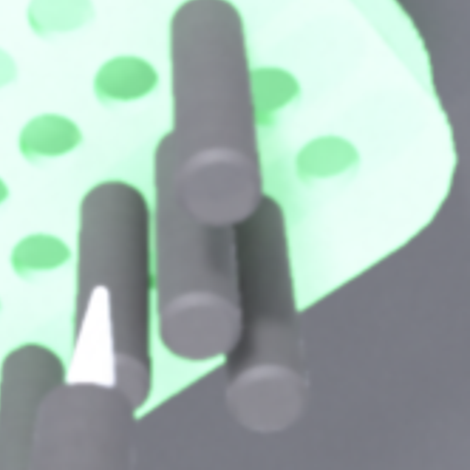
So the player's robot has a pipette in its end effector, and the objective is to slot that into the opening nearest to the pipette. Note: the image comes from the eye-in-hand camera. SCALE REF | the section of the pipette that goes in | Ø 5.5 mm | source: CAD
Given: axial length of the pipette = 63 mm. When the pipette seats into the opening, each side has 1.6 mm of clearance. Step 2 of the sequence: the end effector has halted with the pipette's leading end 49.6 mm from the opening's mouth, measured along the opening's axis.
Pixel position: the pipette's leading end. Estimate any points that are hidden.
x=100, y=293

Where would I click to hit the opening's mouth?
x=126, y=85

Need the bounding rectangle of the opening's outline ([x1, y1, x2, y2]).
[93, 54, 160, 115]

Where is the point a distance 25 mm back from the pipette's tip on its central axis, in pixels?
x=85, y=436

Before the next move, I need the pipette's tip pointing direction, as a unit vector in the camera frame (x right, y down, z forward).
[0.09, -0.57, 0.82]

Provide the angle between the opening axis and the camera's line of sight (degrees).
26.7°

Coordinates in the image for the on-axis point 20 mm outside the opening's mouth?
x=126, y=161

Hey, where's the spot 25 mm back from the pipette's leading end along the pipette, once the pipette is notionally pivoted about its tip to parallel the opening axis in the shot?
x=97, y=437

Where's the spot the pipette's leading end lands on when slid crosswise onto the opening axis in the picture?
x=126, y=297

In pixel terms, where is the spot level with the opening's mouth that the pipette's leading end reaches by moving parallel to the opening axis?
x=105, y=81

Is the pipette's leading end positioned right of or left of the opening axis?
Left

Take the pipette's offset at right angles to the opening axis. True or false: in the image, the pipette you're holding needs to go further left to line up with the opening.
False
